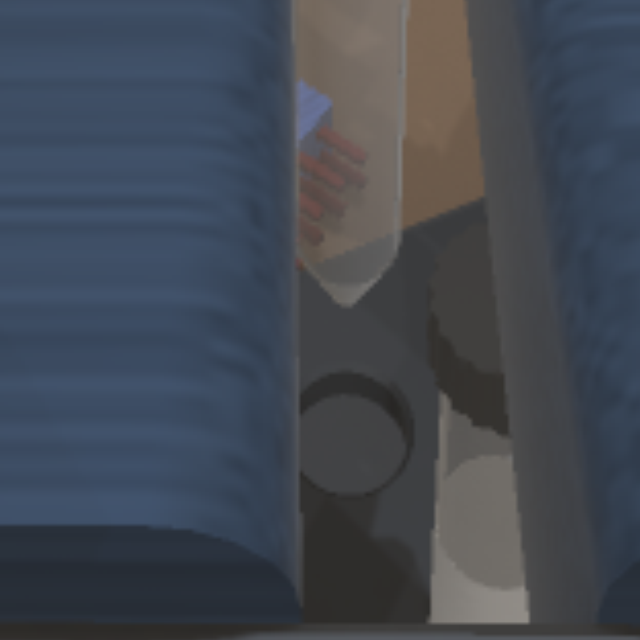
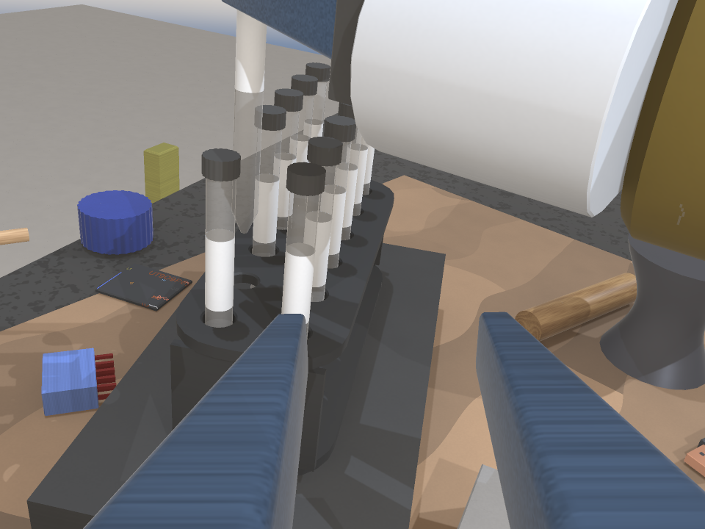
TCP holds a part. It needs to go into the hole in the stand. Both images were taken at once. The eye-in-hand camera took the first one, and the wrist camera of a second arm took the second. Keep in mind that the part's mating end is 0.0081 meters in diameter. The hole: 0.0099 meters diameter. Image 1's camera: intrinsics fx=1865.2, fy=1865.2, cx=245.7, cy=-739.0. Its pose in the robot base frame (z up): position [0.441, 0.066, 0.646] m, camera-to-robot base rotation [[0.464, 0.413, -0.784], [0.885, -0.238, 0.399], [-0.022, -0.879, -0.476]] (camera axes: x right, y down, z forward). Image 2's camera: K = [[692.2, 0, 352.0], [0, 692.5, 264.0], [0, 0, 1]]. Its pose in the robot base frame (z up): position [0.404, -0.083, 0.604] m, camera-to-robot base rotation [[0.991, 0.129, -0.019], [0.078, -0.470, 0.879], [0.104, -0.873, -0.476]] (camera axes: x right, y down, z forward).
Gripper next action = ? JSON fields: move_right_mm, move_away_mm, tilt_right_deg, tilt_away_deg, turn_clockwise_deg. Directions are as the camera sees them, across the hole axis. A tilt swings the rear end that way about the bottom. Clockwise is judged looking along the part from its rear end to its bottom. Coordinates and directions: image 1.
{"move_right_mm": 0.2, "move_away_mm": -0.2, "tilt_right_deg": 0, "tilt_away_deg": 0, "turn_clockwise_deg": 0}
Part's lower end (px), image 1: (345, 293)
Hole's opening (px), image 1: (347, 427)
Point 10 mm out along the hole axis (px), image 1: (348, 354)
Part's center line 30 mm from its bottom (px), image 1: (348, 30)
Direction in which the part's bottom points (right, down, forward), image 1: [0.02, 0.88, 0.48]
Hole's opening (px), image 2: (243, 280)
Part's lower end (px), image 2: (244, 232)
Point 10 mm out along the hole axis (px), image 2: (244, 253)
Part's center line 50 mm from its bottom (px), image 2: (249, 72)
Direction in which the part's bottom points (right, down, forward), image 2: [-0.11, 0.87, 0.47]
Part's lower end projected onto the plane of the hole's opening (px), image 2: (242, 280)
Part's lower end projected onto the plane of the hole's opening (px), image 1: (344, 425)
